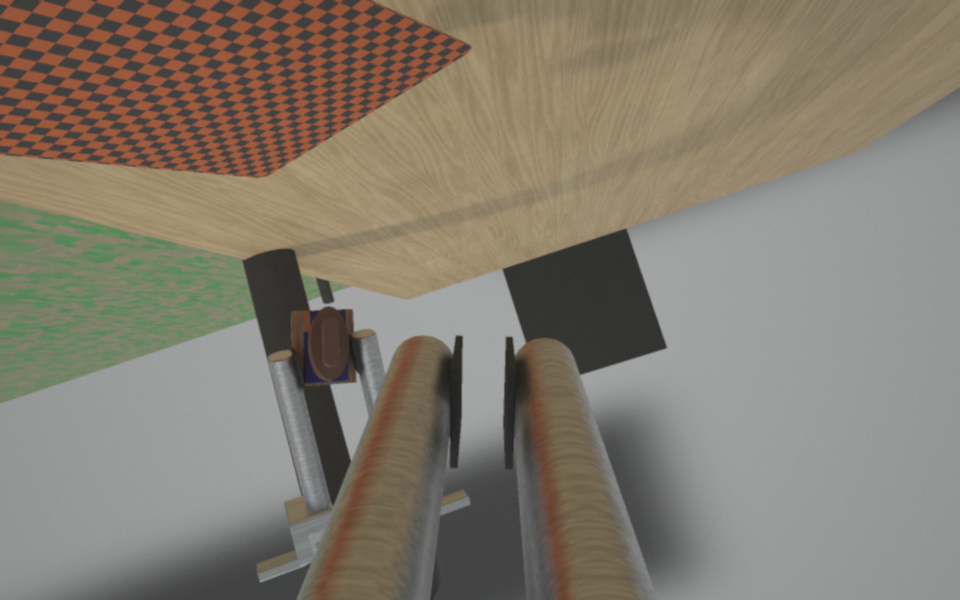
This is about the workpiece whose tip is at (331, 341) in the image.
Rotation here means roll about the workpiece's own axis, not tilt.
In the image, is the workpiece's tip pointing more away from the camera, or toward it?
toward
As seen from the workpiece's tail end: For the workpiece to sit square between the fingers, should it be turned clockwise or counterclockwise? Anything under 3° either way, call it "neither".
clockwise
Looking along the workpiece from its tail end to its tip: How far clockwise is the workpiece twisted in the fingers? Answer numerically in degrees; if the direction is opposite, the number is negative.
-12.2
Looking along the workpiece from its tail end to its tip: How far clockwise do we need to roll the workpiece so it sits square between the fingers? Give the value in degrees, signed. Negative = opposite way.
12.2
